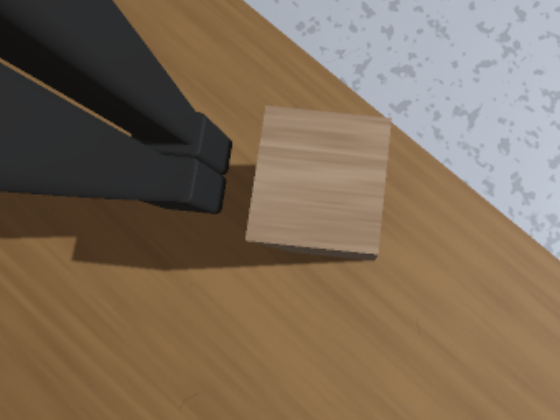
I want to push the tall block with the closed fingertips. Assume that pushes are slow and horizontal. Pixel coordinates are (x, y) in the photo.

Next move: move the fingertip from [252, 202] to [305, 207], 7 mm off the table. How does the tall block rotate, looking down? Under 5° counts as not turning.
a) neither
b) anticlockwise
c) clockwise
a
